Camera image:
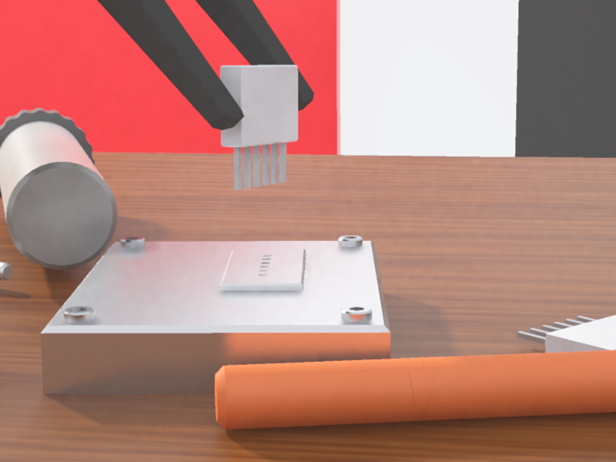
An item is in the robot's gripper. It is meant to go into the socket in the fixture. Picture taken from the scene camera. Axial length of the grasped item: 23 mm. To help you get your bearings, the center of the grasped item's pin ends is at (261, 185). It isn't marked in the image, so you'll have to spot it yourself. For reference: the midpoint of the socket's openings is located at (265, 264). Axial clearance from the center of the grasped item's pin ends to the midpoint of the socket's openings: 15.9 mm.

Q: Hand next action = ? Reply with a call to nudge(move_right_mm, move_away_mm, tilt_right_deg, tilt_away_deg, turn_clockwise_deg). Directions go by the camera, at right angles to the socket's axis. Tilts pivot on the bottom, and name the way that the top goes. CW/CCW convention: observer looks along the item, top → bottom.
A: nudge(0.6, 0.7, 0, -4, -27)
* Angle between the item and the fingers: 40°
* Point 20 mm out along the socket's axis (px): (264, 164)
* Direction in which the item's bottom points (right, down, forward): [0.00, 0.99, 0.12]
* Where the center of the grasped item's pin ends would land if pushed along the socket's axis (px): (262, 265)
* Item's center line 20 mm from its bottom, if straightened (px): (259, 82)
